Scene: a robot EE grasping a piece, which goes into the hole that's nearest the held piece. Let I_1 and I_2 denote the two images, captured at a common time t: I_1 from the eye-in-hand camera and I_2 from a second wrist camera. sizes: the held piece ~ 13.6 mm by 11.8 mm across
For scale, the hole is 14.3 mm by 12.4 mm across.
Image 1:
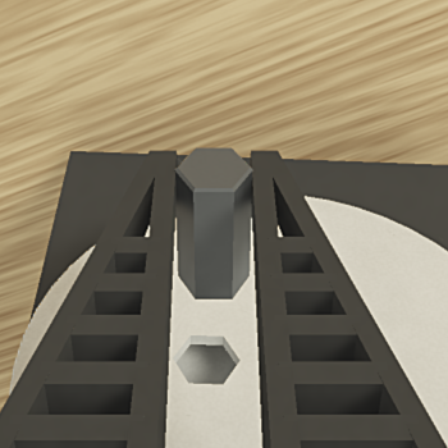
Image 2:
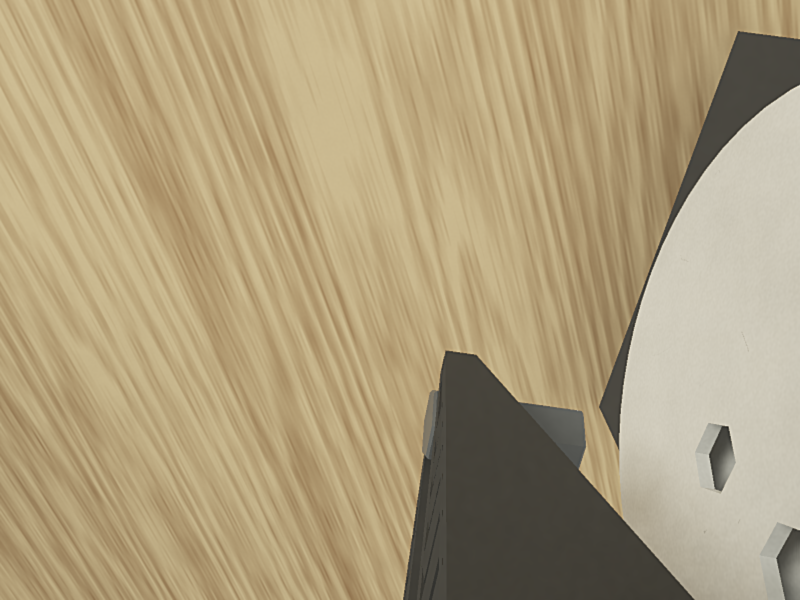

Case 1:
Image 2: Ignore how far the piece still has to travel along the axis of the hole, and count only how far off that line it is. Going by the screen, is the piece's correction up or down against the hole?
The correction is up on the screen.
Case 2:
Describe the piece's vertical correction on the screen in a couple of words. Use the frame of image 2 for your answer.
Move it up
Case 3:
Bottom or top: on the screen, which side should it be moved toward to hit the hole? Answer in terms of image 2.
top
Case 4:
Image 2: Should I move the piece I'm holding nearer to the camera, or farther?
I should move it farther.
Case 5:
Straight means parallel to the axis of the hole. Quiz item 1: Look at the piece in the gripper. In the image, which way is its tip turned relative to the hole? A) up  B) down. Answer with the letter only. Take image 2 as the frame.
A
